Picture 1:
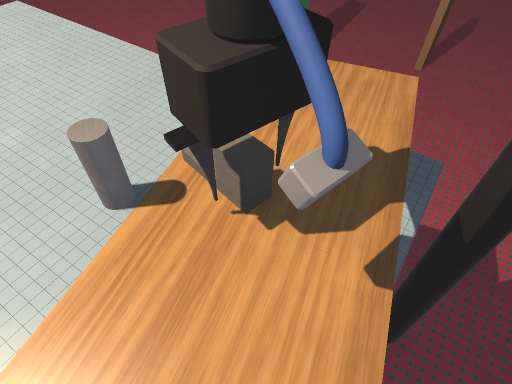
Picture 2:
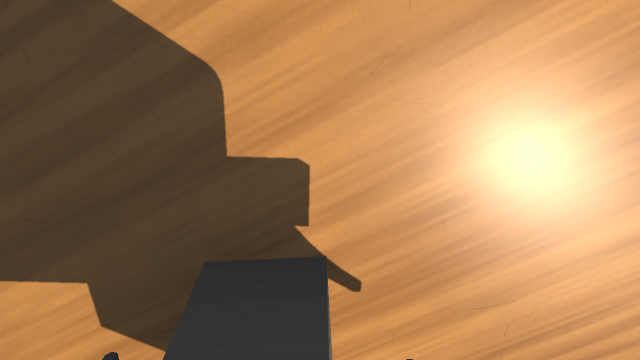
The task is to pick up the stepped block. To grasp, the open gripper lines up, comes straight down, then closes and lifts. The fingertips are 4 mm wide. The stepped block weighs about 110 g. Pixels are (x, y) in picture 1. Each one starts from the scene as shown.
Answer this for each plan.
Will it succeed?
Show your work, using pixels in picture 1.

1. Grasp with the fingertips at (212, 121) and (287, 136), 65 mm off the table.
Way in: clear.
Between the pads: nothing. They close 5 mm short of it.
Answer: No

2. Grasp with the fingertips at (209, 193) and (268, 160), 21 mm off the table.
Way in: clear.
The fingers overlap it by 39 mm from their tips.
Width at the pads: 33 mm
Once gripped, the pads press on it about 5° from head-on.
Weight: about 110 g
Center of mass: (234, 168), 8 mm horizontally from the middle of where it's gripped
The pads can hold that.
Answer: Yes

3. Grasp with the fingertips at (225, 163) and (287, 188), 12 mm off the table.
Way in: a finger hits the stepped block at (226, 161).
Answer: No

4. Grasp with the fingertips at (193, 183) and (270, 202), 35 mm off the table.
Way in: clear.
Between the pads: nothing. They close 5 mm to the side of it.
Answer: No

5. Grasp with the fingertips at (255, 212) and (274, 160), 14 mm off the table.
Way in: clear.
The fingers overlap it by 46 mm from their tips.
They only catch its edge, so the first finger pushes it aside.
Answer: No
